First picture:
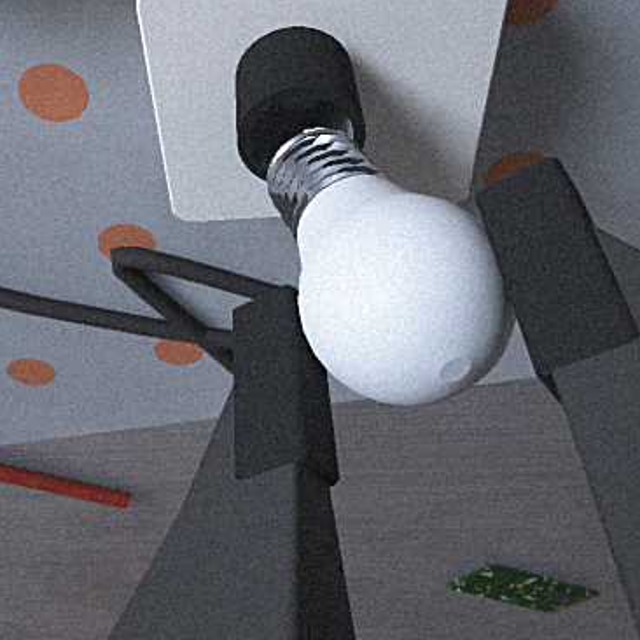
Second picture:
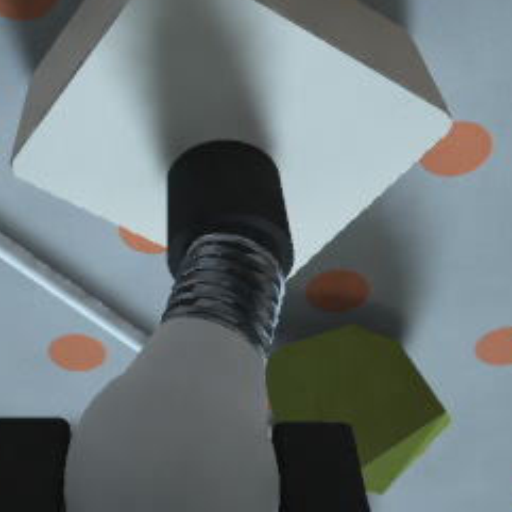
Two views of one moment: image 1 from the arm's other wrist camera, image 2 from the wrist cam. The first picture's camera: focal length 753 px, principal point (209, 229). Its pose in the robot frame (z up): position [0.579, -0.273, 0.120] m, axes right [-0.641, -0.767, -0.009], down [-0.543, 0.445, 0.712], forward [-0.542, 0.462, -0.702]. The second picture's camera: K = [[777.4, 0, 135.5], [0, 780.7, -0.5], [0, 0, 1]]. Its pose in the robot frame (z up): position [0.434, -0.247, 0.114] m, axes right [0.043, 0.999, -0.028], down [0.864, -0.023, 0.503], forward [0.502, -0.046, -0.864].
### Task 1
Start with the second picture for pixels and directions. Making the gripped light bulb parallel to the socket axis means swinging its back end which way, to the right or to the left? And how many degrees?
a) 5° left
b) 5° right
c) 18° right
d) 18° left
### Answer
c
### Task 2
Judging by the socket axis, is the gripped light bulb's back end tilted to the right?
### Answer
no
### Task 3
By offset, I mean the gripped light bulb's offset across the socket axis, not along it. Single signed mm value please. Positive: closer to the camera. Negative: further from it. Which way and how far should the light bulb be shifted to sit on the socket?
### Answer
-2.6
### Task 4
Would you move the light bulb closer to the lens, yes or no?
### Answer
No
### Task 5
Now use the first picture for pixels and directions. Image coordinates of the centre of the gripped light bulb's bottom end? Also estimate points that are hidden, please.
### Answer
(312, 171)
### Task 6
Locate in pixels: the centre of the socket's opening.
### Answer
(301, 140)
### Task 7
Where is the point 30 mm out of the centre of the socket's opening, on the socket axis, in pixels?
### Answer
(321, 310)
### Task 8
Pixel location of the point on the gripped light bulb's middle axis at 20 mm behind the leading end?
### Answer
(371, 252)
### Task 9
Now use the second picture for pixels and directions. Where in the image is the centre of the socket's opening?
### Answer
(230, 259)
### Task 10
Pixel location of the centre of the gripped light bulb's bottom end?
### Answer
(234, 269)
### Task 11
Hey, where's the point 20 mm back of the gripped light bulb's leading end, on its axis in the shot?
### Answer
(193, 404)
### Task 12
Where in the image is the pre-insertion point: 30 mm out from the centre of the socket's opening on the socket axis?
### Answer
(251, 481)
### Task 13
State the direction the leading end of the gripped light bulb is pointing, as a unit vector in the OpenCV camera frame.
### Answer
[0.34, -0.49, 0.81]
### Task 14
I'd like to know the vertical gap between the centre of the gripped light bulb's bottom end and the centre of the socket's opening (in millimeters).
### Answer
4.0
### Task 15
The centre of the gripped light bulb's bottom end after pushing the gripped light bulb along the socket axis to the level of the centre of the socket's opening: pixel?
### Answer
(232, 246)
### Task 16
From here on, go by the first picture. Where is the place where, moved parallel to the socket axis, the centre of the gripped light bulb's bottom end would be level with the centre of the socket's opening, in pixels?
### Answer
(310, 152)
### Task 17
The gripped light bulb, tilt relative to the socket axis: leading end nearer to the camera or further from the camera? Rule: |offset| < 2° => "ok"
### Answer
further
